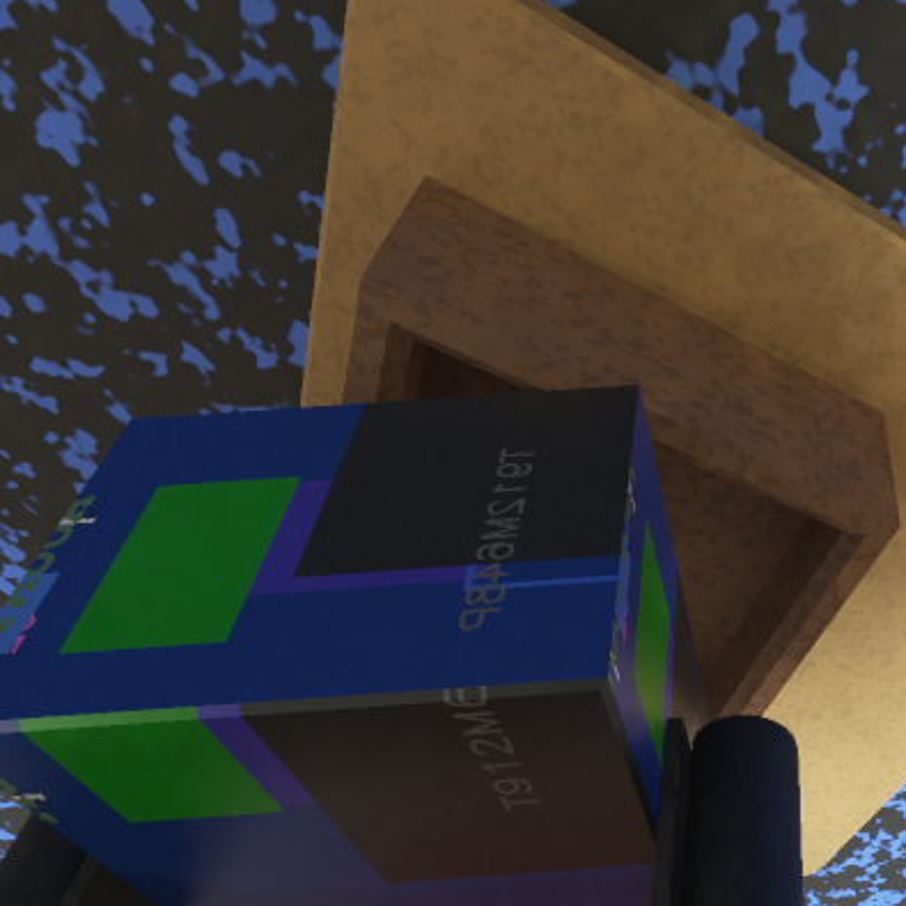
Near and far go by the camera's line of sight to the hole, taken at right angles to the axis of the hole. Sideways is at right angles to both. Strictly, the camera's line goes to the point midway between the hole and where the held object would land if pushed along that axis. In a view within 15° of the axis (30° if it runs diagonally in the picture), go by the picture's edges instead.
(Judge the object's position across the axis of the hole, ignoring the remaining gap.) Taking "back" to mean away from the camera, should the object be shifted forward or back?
back

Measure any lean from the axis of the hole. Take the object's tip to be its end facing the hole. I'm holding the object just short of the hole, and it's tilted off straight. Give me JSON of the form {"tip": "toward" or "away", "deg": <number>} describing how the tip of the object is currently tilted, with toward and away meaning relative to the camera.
{"tip": "toward", "deg": 1.5}

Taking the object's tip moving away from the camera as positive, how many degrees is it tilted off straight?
-1.5°

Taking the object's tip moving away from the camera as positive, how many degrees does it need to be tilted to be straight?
1.5°

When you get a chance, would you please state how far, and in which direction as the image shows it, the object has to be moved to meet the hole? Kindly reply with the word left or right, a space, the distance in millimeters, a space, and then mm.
right 12.2 mm

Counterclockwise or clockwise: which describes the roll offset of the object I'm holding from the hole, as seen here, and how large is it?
Counterclockwise, 31.3°.

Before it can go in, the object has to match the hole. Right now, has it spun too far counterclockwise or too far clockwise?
counterclockwise

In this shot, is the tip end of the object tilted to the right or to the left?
It's tilted to the left.
